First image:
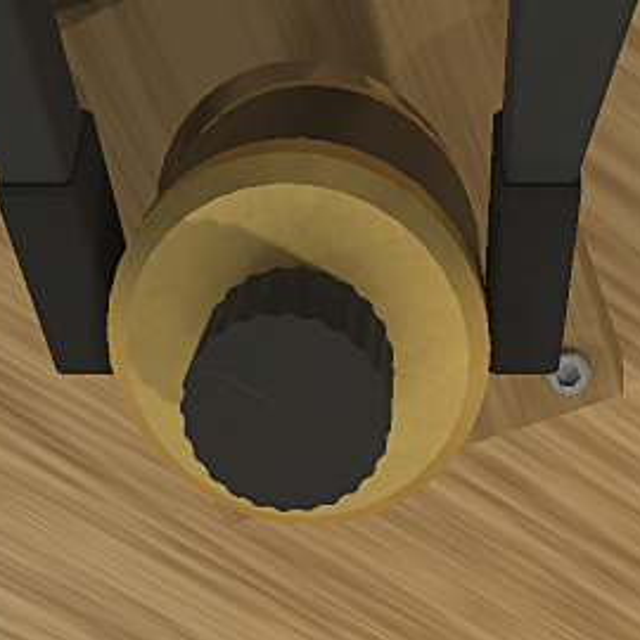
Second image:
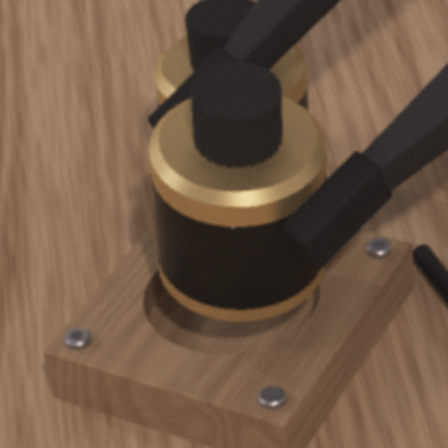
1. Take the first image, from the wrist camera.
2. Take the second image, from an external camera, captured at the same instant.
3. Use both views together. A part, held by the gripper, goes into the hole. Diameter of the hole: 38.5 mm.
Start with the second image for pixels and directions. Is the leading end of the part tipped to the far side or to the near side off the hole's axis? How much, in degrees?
far side, 5°
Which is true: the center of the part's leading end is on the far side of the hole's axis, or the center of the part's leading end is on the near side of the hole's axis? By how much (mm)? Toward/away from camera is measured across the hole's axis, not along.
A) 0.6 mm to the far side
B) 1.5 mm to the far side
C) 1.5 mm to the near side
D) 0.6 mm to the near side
C
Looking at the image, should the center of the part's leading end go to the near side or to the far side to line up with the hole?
far side
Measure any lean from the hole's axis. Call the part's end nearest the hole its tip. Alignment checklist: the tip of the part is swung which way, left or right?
left
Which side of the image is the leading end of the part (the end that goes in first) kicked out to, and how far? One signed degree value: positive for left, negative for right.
4°
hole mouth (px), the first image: (312, 238)
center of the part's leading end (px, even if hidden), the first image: (324, 245)
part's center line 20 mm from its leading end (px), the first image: (310, 305)
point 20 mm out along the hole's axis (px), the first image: (278, 292)
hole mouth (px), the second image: (231, 294)
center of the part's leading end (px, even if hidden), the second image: (242, 268)
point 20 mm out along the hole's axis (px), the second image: (222, 221)
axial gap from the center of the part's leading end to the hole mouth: 8.1 mm
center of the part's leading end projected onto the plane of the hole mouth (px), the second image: (245, 296)
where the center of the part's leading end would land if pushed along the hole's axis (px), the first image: (336, 225)
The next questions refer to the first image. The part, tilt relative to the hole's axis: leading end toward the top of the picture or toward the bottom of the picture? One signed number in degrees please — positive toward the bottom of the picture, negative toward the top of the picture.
0
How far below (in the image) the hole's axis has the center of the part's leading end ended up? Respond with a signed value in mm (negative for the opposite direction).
-1.5
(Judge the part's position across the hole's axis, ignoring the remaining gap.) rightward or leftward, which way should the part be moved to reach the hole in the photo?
leftward
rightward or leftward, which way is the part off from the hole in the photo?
rightward
